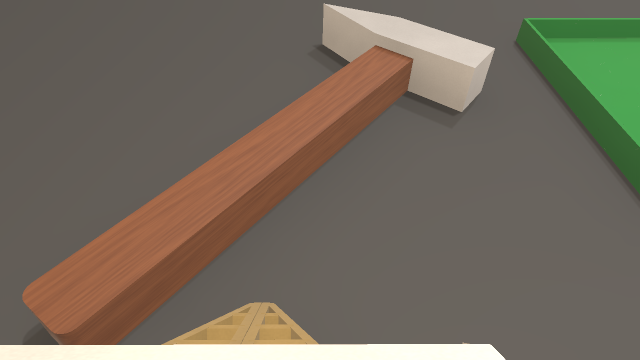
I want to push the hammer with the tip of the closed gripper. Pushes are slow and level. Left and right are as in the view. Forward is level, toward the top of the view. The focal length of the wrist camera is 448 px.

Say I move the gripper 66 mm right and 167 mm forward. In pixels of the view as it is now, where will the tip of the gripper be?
[391, 74]

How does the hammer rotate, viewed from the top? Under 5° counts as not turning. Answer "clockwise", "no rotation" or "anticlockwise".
clockwise
